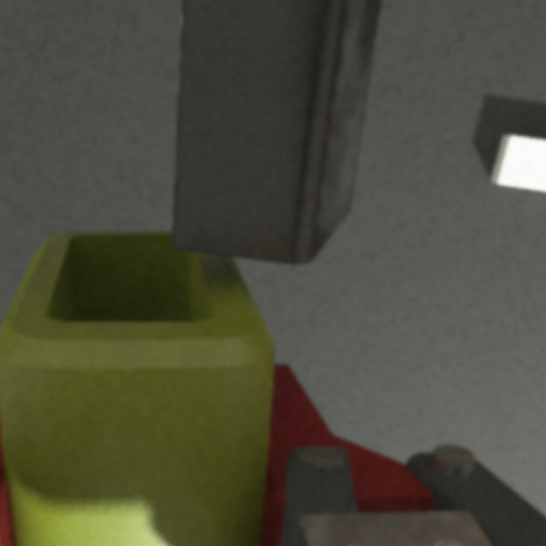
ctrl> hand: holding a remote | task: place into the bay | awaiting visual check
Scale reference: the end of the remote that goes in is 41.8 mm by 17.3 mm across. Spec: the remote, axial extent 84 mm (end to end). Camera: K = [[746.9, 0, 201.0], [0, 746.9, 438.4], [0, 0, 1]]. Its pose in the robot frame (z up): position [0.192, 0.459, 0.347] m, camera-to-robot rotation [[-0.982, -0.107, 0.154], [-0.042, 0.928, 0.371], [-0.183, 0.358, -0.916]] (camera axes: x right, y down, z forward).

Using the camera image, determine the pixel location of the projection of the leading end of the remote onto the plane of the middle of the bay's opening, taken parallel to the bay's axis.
x=271, y=255

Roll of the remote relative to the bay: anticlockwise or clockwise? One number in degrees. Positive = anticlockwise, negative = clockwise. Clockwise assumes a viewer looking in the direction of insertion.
-21.8

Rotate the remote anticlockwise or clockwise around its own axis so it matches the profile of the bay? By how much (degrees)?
21.8 degrees anticlockwise

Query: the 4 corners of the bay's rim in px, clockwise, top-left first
x=71, y=234, x=190, y=235, x=218, y=322, x=42, y=322

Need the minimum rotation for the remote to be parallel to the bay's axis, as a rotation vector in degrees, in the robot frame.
[-1, 0, 2]

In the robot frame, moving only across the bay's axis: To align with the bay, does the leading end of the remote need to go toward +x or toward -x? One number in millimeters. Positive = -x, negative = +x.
-17.0

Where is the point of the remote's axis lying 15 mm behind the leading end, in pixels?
x=285, y=110

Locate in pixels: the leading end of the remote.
x=273, y=226

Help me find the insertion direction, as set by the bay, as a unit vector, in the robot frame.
[0.00, 1.00, -0.10]

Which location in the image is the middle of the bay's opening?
x=131, y=269

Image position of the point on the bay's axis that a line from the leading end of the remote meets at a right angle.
x=130, y=238

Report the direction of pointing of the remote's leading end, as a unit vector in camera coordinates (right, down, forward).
[-0.06, 0.89, 0.45]

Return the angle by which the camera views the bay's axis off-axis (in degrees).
75.5

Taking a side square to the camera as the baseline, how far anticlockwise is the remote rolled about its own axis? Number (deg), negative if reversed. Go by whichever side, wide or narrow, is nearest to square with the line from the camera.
-11.0

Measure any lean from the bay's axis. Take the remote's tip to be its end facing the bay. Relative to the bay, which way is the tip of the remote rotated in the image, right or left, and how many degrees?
Left, 2.1 degrees

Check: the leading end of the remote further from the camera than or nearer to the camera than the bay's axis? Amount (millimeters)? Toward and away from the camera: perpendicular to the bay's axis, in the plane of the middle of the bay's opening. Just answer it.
10.2 mm further

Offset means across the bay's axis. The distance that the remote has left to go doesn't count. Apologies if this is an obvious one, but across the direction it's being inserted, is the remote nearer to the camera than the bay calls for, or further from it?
further

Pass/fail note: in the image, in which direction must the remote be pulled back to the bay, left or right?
Left

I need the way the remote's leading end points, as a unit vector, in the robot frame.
[0.04, 1.00, -0.09]

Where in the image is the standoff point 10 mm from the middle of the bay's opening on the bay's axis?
x=130, y=190

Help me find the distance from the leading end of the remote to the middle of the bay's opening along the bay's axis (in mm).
4.1

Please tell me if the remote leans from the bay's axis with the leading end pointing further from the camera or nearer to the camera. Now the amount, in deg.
0.2 degrees nearer
